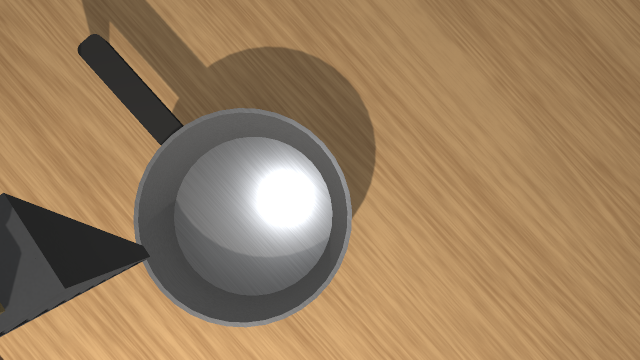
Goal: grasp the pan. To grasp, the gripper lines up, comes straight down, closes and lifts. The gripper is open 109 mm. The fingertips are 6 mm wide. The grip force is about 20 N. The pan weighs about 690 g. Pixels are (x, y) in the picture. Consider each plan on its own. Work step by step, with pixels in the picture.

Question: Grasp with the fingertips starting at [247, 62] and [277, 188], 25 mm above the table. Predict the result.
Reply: Way in: clear.
The fingers overlap it by 36 mm from their tips.
Width at the pads: 13 mm
Once gripped, the pads press on it about 20° from head-on.
Weight: about 690 g
Center of mass: [245, 210], 74 mm horizontally from the middle of where it's gripped
That's more twist than the pads can resist.
Answer: It swings in the fingers, since they grip too far from its center of mass.

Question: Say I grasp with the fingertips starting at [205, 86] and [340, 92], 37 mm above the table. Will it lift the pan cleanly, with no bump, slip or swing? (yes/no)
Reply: Way in: clear.
Between the pads: nothing. They close 18 mm to the side of it.
Answer: no
